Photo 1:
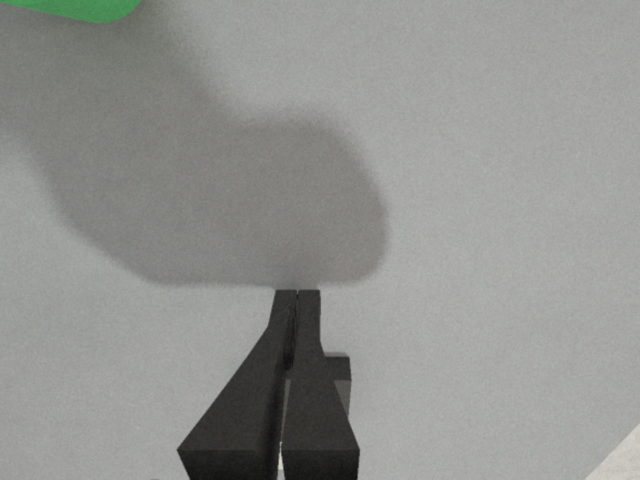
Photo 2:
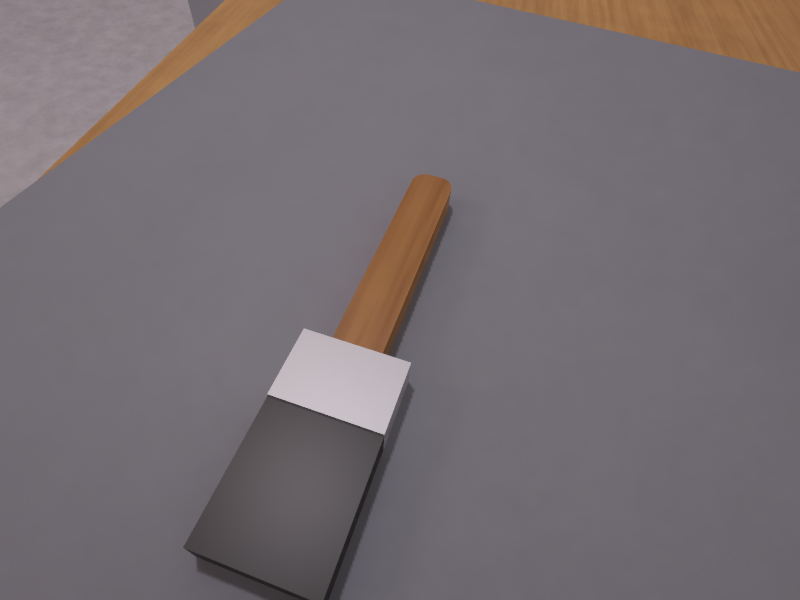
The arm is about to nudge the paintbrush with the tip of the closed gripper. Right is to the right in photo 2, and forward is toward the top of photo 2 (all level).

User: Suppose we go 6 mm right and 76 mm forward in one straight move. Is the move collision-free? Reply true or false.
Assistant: false
